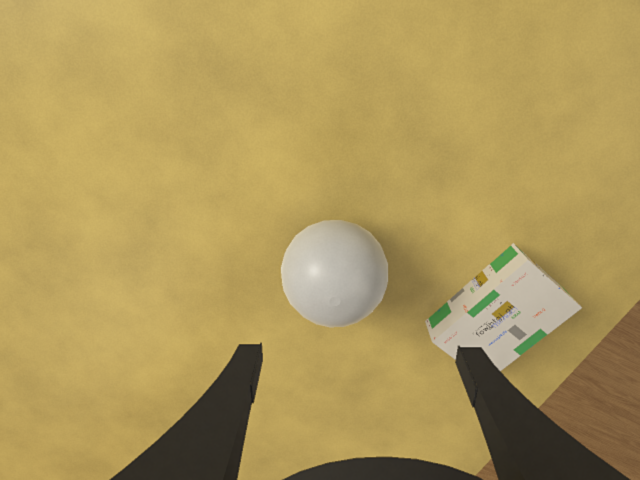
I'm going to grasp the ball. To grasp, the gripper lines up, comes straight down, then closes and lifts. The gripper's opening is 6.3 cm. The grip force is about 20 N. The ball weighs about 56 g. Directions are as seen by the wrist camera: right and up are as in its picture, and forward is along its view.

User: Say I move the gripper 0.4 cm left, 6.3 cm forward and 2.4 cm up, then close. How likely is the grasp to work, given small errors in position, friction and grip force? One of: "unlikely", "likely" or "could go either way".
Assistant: unlikely

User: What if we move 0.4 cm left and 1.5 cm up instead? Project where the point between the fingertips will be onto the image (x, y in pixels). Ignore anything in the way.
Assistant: (348, 306)

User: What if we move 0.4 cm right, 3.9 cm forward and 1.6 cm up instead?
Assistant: (361, 289)
